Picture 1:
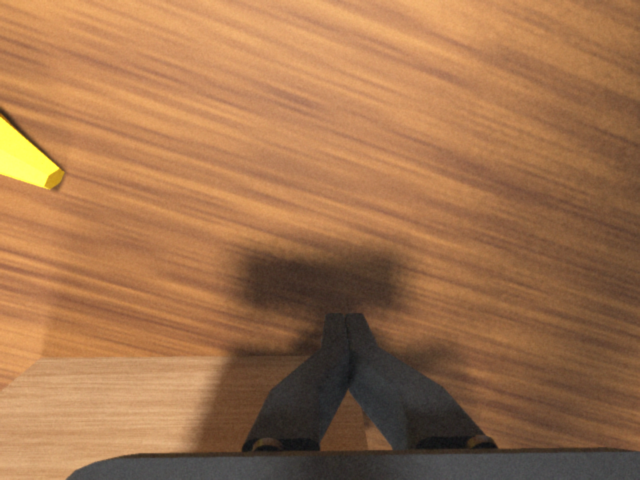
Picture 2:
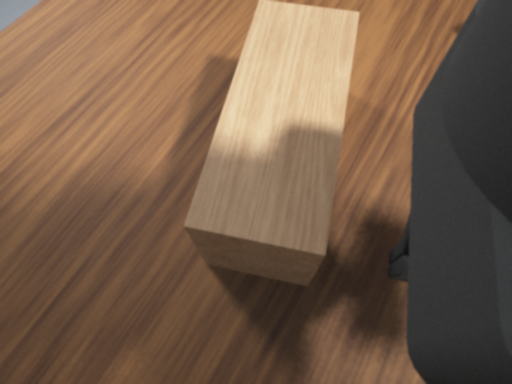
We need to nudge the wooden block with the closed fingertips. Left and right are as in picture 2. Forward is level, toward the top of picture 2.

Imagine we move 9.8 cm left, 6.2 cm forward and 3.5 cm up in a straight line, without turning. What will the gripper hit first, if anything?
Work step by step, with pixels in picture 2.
Path of the gripper's tip: (407, 268) to (182, 107)
Height above the table: 3.9 cm to 7.4 cm
After 3.4 cm, a finger hits the wooden block at (331, 205).
Answer: The wooden block
